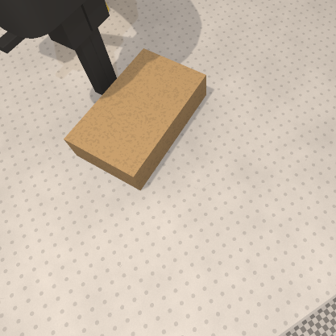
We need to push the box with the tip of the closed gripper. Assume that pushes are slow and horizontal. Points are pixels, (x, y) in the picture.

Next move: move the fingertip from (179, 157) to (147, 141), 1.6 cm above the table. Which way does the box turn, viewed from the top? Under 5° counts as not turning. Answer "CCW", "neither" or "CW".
CW
